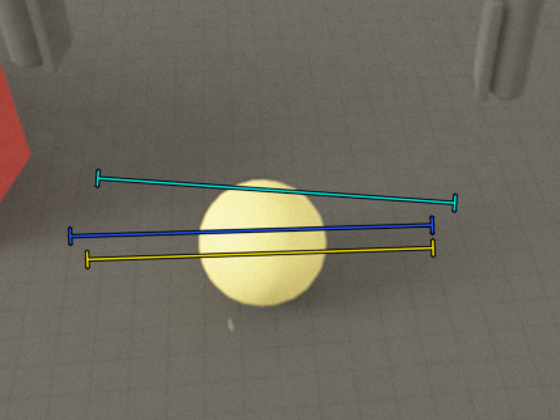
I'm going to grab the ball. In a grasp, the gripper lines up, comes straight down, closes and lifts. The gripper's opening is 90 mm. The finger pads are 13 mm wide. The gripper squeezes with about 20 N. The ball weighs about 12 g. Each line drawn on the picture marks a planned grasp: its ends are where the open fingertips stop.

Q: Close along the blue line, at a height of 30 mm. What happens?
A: It slips out of the fingers as they lift.
